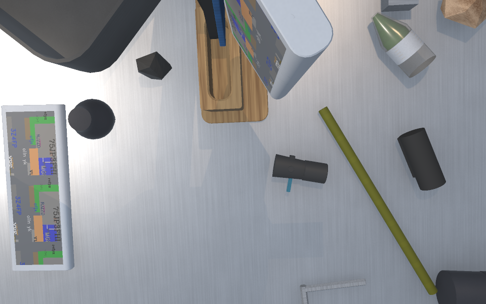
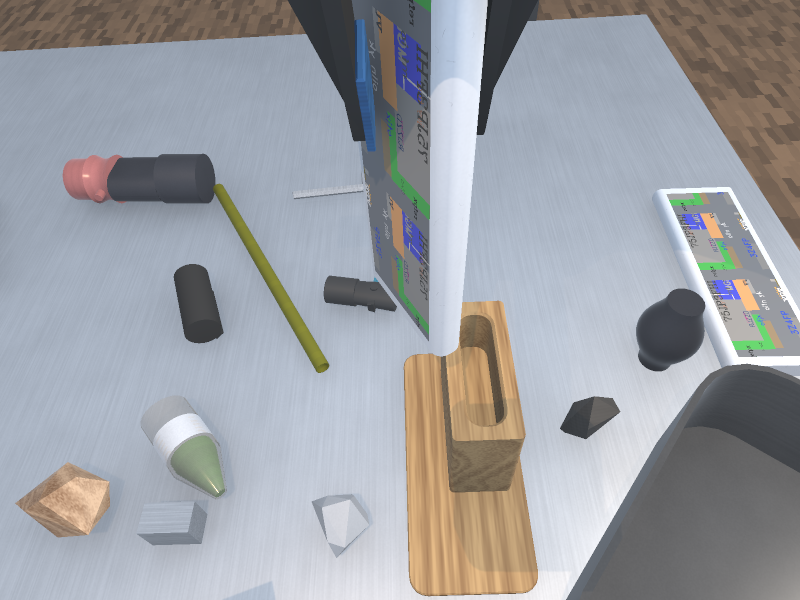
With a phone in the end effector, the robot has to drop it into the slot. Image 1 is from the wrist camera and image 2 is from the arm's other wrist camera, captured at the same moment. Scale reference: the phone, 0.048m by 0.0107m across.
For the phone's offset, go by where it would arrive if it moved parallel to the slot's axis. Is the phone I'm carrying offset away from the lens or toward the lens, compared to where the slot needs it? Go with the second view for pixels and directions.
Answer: It's offset away from the lens.
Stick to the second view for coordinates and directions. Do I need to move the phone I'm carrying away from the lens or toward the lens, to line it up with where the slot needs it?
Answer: I need to move it toward the lens.
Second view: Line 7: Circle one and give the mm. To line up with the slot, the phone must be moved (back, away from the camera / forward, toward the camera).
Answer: Forward, toward the camera, 4.6 mm
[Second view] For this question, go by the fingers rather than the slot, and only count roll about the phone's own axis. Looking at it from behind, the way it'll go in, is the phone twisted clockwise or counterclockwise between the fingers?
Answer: counterclockwise
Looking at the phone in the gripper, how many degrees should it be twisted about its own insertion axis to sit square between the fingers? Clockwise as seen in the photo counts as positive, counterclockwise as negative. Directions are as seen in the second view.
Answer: 30°
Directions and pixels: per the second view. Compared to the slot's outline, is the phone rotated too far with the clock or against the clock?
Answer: against
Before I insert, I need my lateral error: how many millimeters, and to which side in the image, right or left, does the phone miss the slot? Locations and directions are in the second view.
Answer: 25.9 mm, left
